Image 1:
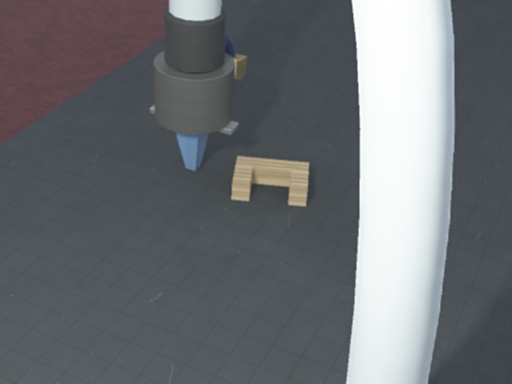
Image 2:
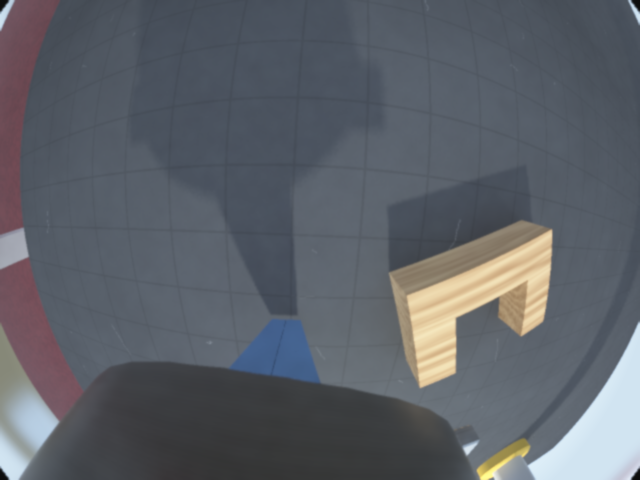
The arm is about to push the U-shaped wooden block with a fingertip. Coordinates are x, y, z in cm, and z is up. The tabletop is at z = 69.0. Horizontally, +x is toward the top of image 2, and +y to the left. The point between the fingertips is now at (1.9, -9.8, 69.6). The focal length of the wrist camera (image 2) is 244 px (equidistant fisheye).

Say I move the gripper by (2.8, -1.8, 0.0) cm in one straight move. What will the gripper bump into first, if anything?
Nothing
